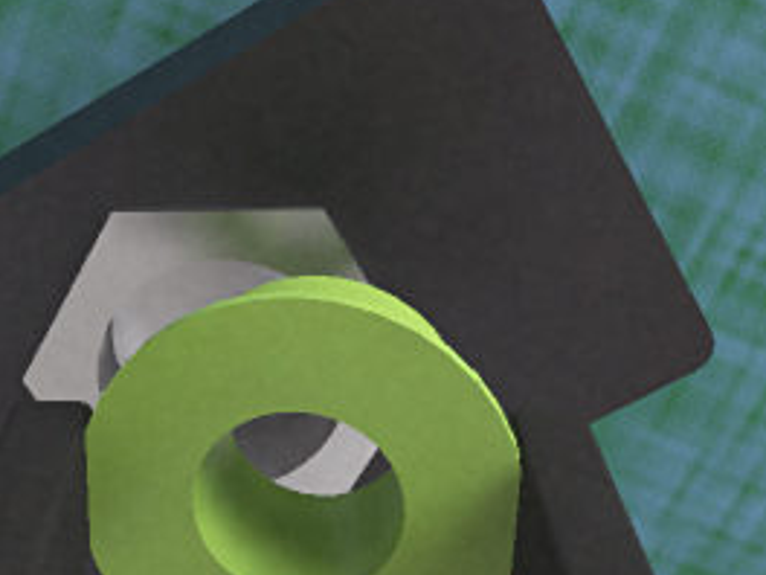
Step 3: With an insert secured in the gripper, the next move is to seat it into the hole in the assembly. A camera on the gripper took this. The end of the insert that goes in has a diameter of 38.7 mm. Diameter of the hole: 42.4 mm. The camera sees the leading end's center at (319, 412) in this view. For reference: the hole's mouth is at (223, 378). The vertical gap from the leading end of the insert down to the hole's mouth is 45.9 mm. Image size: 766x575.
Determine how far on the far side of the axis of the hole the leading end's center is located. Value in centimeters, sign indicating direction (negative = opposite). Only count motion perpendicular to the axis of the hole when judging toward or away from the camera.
-1.67

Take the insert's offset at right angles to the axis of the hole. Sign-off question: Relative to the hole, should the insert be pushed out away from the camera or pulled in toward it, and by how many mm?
Out away from the camera, 16.7 mm

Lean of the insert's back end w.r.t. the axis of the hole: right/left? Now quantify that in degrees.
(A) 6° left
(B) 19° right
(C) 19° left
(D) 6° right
A

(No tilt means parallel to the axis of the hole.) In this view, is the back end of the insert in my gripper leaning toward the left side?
Yes
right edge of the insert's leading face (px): (465, 427)
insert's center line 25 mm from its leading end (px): (298, 505)
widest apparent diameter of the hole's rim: 252 px
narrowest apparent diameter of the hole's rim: 228 px
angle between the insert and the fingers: 6°
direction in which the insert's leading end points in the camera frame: [0.11, -0.39, 0.91]
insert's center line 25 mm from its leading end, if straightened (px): (322, 506)
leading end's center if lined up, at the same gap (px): (206, 516)
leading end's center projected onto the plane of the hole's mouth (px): (315, 290)
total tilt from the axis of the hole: 6°
